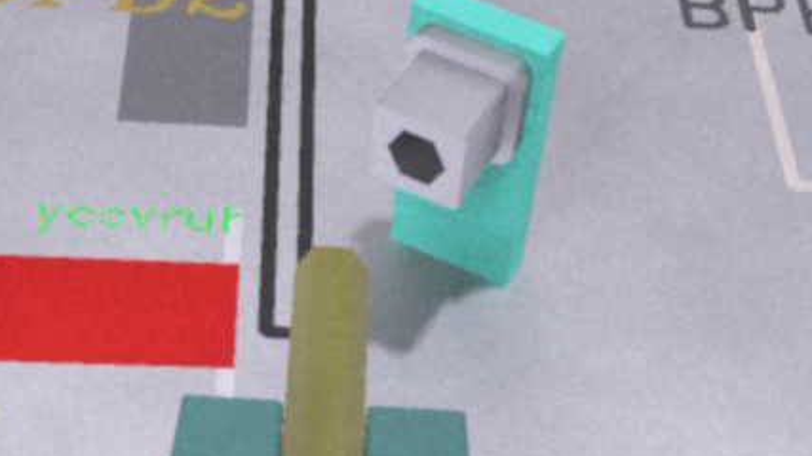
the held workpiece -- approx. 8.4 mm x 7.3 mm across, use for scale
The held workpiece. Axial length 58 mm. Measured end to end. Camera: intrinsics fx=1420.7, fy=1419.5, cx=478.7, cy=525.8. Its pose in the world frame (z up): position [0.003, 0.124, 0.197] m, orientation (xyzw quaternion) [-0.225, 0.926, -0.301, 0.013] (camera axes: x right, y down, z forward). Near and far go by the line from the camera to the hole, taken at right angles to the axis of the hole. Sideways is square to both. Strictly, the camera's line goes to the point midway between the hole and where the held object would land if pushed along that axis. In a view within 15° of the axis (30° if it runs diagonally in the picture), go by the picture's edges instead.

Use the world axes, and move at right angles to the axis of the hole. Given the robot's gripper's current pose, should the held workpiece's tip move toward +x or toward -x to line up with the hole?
+x
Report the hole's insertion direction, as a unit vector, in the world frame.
[0.00, -1.00, 0.00]
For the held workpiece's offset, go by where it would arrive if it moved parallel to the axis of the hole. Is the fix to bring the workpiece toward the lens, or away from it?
Away from the lens, 11 mm.
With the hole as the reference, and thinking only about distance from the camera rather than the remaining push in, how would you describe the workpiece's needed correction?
Further from the camera
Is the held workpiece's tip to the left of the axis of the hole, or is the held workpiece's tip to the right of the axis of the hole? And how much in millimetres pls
0 mm
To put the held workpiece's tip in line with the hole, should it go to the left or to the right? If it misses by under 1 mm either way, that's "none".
none
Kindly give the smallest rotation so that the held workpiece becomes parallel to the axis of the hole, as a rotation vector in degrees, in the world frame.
[-1, 0, -27]
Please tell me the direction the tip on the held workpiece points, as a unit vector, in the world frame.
[0.45, -0.89, -0.02]
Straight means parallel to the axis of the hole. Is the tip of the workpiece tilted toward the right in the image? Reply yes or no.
no
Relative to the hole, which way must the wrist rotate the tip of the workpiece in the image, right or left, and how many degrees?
Right, 24 degrees
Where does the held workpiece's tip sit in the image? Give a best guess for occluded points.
[332, 270]
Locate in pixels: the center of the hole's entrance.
[416, 158]
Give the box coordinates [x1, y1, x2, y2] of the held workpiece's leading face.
[296, 245, 367, 294]
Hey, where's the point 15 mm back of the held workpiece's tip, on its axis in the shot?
[327, 369]
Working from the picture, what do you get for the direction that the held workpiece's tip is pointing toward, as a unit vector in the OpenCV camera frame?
[-0.03, -0.81, 0.58]
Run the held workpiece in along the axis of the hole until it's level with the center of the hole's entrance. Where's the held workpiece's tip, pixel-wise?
[455, 112]
